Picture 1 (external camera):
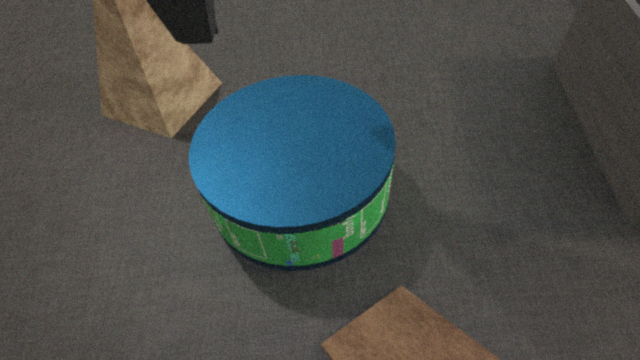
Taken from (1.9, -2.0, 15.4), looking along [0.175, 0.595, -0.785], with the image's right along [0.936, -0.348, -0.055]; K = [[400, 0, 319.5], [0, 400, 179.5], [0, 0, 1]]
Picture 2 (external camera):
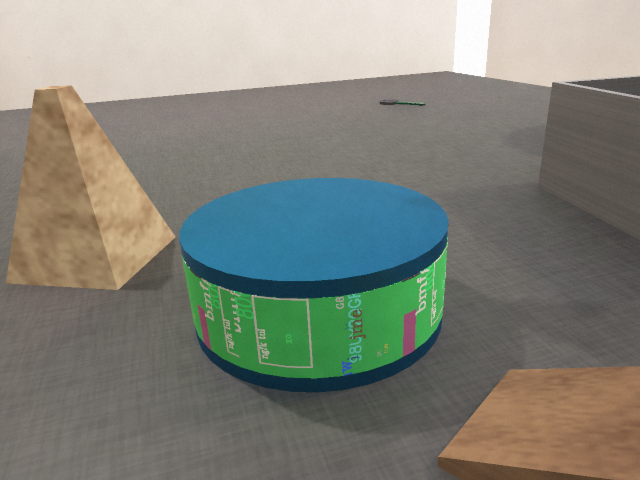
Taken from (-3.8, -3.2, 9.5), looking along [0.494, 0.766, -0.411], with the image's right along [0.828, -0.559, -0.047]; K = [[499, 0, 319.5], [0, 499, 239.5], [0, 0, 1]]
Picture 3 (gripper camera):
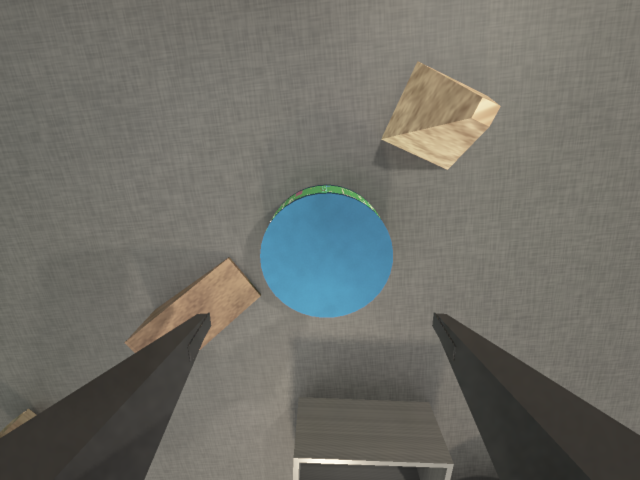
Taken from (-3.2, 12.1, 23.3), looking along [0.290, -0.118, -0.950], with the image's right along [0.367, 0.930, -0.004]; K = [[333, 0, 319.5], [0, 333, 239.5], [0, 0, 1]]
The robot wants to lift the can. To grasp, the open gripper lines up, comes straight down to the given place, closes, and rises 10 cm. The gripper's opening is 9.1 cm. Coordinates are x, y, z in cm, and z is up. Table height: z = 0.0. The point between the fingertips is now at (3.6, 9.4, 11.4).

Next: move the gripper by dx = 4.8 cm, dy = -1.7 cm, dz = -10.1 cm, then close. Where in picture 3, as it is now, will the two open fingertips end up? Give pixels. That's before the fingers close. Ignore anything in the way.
(262, 306) and (385, 306)

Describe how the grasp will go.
A finger catches its edge, and pushes it aside.

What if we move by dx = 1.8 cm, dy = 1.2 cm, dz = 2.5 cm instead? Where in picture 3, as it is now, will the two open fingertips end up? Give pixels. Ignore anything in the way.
(241, 387) and (501, 387)

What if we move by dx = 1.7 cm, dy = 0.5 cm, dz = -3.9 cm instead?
(257, 302) and (427, 302)

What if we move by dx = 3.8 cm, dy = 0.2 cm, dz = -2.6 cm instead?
(263, 351) and (439, 351)

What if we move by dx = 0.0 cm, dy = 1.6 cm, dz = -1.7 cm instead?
(254, 287) and (455, 287)
